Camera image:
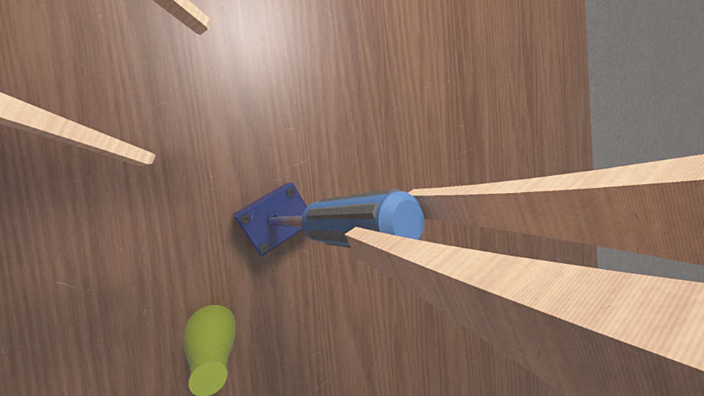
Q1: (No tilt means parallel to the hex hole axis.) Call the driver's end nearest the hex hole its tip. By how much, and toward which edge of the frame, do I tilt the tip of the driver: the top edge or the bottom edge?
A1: 5° toward the top edge
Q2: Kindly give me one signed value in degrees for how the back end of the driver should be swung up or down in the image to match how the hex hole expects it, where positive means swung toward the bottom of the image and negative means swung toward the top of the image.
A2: +5°
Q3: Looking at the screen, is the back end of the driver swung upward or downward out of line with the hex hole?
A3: upward
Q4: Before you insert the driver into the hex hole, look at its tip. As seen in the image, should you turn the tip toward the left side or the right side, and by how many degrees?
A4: The right side, 8 degrees
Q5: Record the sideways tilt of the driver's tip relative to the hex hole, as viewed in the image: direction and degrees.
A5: Left, 8°
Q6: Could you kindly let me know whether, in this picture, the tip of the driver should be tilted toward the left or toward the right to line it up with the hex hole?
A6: The tip should be tilted toward the right.
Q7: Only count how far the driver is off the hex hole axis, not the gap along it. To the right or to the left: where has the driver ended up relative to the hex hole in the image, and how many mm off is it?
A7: To the left, 2.3 mm
